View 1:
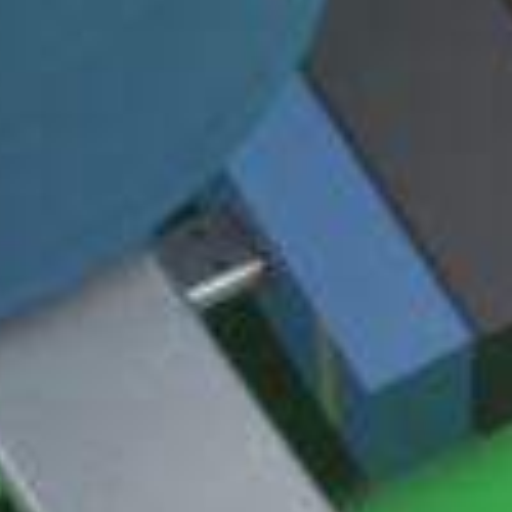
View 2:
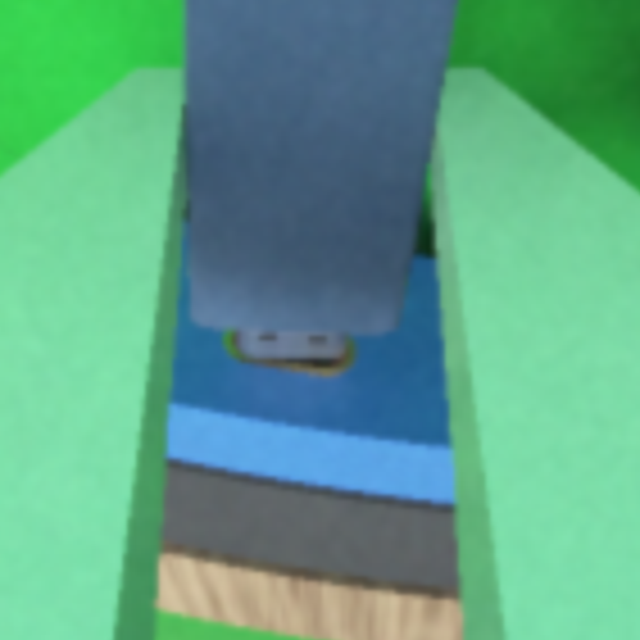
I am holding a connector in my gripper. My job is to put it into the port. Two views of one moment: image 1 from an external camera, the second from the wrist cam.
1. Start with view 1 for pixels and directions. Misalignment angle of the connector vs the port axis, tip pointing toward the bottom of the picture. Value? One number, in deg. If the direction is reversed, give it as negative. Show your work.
Tip at [247, 242]
10 mm back along its center line: [138, 293]
If it were straight, that would be at [140, 296]
The difference has a component of 4.2 px toward the top of the picture
At about 12.23 px/mm, that's 4.2 / 12.23 = 0.3 mm
Its tail end leans asin(0.3 / 10) = 2° that way, so its tip points toward the bottom of the picture
So: 2
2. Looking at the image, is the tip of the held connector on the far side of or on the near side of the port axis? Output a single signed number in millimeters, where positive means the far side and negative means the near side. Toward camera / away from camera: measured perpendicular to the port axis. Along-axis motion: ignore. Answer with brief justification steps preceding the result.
View 1: tip at [247, 242], port at [251, 244]
View 2: tip at [291, 347], port at [289, 345]
Let g be the gap along the axis, d the offset away from view 1's camera, and s the offset downward in view 1
s ≈ -0.3 mm
In view 1 it looks 0.3 mm out along the axis: 0.98 g + 0.19 d = 0.3
In view 2 it looks 0.2 mm across the axis (right is positive): 0.61 d - 0.8 s = 0.2
Solving: g = 0.3 mm, d = -0.1 mm
So: -0.1
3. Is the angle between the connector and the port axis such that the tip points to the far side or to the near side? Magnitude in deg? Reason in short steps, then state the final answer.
If it were straight, the connector would be seen about 79° from end-on
It's seen about 80° from end-on
Its tail end leans 80 - 79 = 1° to the far side, so its tip points to the near side
So: near side, 1°
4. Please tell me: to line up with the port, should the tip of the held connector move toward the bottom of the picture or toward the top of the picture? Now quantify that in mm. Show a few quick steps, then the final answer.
Tip at [247, 242], port at [251, 244]
Gap along the axis ≈ 0.3 mm
Pushed straight in, it lands at [250, 240]
Its miss has a component of 3.7 px toward the top of the picture
Scale that way ≈ 12.16 px/mm
Offset = 3.7 / 12.16 = 0.3 mm
So: down, 0.3 mm
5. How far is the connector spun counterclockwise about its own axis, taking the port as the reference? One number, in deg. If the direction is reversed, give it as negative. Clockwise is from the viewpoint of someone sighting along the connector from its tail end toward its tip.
11
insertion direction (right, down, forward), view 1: [0.87, -0.46, 0.19]
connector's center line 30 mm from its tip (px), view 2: [312, 86]
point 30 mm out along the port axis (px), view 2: [291, 83]
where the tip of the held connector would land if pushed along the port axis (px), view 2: [291, 349]
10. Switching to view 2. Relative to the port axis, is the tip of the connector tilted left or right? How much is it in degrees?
left, 2°
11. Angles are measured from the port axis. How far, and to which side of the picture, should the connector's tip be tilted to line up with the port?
2° to the right
